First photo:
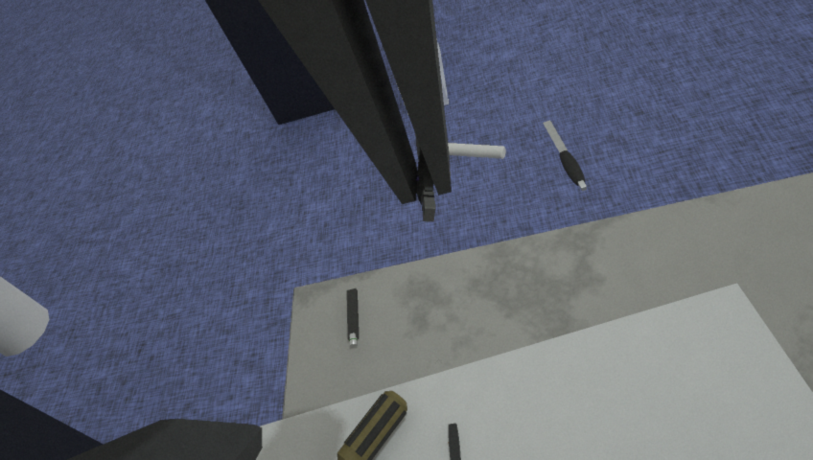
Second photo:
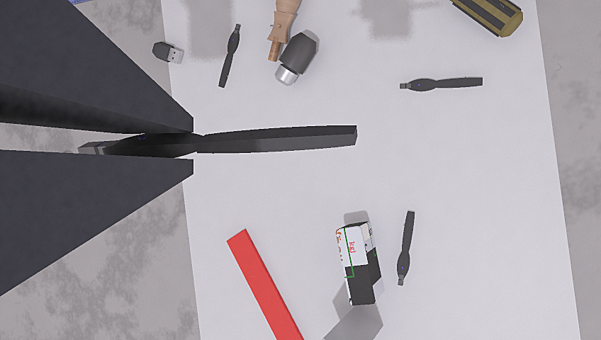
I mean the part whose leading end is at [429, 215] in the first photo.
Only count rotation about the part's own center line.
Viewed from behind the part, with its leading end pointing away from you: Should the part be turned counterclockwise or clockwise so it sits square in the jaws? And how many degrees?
Clockwise, 22°
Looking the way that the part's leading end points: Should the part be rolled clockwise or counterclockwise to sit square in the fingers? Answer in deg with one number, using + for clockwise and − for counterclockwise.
22
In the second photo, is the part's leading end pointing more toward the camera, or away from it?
Away
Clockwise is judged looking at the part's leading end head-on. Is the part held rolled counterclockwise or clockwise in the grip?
Clockwise
